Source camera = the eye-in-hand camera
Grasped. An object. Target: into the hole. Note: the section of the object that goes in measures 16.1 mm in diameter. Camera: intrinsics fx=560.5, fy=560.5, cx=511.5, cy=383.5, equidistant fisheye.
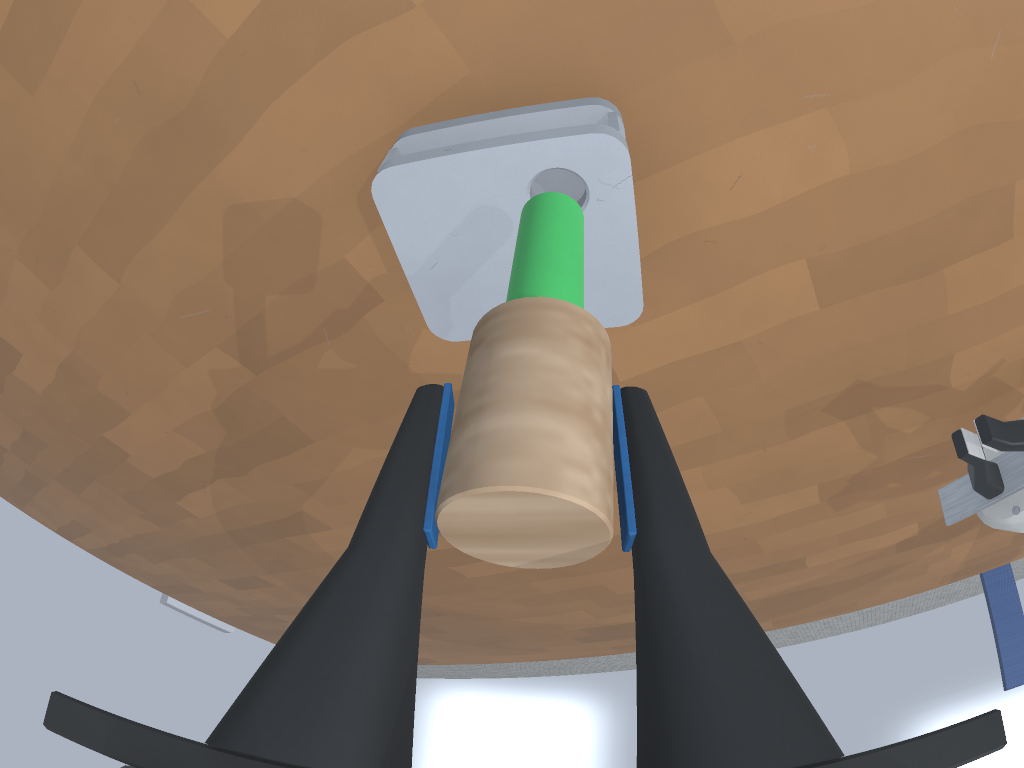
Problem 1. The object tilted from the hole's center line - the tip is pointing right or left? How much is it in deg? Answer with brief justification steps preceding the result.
Tip at (552, 216)
50 mm back along its center line: (540, 354)
If it were straight, that would be at (543, 358)
The difference has a component of 3.7 px left
At about 5.29 px/mm, that's 3.7 / 5.29 = 0.7 mm
Its rear end leans asin(0.7 / 50) = 1° that way, so its tip points right
So: right, 1 degree
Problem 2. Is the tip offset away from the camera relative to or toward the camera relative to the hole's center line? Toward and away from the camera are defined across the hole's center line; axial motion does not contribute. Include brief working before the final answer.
Tip at (552, 216), hole at (557, 195)
Gap along the axis ≈ 35.3 mm
Pushed straight in, it lands at (555, 155)
Its miss has a component of 39.6 px toward the camera
Scale that way ≈ 2.75 px/mm
Offset = 39.6 / 2.75 = 14.4 mm
So: toward
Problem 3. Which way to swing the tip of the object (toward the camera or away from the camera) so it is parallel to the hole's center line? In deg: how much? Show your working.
If it were straight, the object would be seen about 32° from end-on
It's seen about 31° from end-on
Its rear end leans 32 - 31 = 1° toward the camera, so its tip points away from the camera
So: toward, 1 degree
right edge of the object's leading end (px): (577, 217)
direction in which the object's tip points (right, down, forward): [0.10, -0.75, 0.66]
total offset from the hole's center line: 14.4 mm
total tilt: 1 degree
